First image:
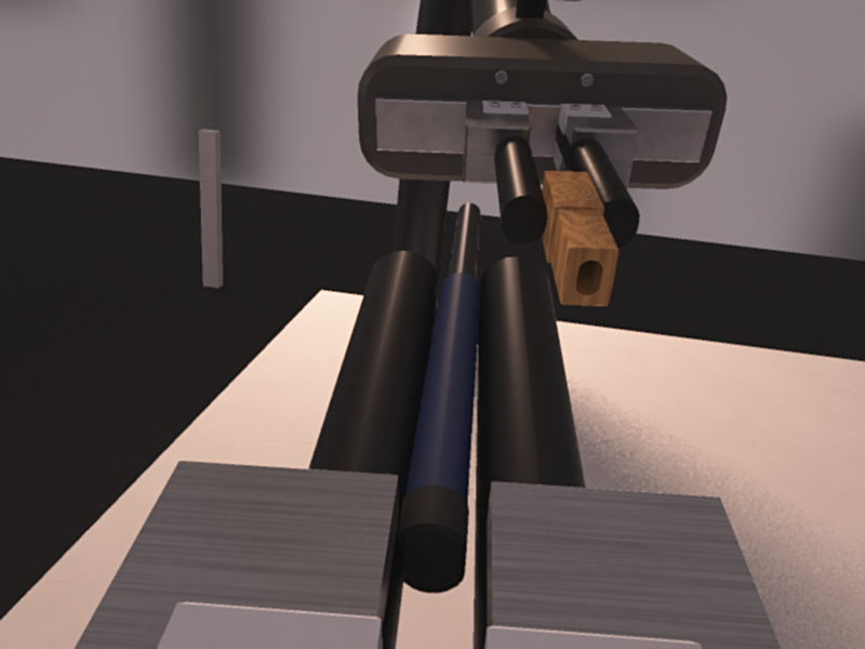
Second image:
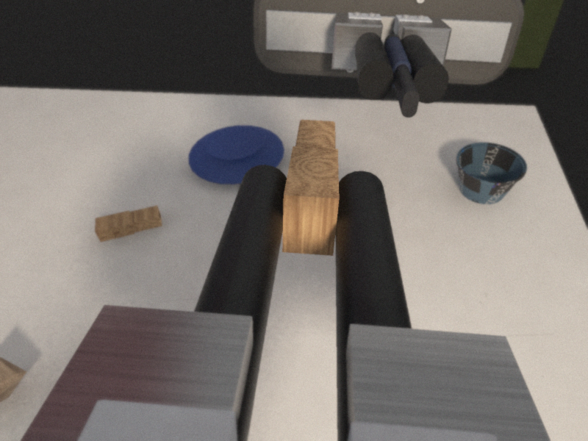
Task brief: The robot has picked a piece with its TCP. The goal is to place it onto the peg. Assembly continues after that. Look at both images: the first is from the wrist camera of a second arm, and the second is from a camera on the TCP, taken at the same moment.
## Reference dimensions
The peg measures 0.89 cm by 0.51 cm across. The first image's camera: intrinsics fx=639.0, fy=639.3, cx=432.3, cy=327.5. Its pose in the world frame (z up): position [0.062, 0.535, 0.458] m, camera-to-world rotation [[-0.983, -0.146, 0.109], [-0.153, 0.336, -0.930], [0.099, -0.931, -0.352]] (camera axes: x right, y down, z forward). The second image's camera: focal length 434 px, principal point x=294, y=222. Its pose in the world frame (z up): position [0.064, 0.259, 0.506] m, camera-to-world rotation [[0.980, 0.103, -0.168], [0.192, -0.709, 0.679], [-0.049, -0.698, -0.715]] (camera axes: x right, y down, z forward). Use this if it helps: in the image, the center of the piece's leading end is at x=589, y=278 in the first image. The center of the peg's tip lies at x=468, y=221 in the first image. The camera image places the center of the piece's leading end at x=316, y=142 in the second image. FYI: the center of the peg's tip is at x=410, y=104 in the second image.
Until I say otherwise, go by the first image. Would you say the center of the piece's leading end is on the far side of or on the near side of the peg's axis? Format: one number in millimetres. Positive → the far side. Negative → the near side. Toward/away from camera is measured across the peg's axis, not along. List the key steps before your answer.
The first image: leading end at x=589, y=278, peg at x=468, y=221
The second image: leading end at x=316, y=142, peg at x=410, y=104
Let g be the gap along the axis, d the offset away from the first image's camera, and s the offset to the right in the first image
s ≈ 26.6 mm
In the first image it looks -10.4 mm out along the axis: 0.4 g - 0.89 d + 0.21 s = -10.4
In the second image it looks 0.6 mm out along the axis: 0.33 g + 0.76 d - 0.56 s = 0.6
Solving: g = 2.7 mm, d = 19.2 mm
Answer: 19.2
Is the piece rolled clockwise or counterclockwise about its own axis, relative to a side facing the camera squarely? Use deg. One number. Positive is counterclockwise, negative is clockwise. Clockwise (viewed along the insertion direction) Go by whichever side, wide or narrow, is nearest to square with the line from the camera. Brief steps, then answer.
Across its leading end, its midline runs from x=564, y=277 to x=613, y=279
Square to the camera, that would run from x=565, y=286 to x=613, y=270
So it's rolled about 24° counterclockwise
Answer: 24
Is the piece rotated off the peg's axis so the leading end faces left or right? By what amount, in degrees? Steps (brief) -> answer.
Leading end at x=589, y=278
50 mm back along its center line: x=563, y=200
If it were straight, that would be at x=570, y=200
The difference has a component of 7.7 px left
At about 3.34 px/mm, that's 7.7 / 3.34 = 2.3 mm
Its tail end leans asin(2.3 / 50) = 3° that way, so its leading end points right
Answer: Right, 3 deg
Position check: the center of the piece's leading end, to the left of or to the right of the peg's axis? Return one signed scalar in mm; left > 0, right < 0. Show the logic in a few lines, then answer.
Leading end at x=589, y=278, peg at x=468, y=221
Gap along the axis ≈ 3.2 mm
Pushed straight on, it lands at x=590, y=284
Its miss has a component of 116.2 px right
Scale that way ≈ 4.36 px/mm
Offset = 116.2 / 4.36 = 26.7 mm
Answer: -26.7
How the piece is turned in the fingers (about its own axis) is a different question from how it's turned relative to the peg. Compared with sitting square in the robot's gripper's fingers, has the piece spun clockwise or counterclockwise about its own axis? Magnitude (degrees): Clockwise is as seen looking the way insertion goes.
0 deg
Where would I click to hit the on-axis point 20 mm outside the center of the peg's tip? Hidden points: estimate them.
x=472, y=189
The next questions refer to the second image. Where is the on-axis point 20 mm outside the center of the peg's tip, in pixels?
x=417, y=126
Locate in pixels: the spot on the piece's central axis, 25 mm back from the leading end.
x=313, y=175
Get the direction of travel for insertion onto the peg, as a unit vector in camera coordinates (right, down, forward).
[0.12, -0.55, 0.83]
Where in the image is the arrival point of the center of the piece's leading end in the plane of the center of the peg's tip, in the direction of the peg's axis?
x=316, y=138
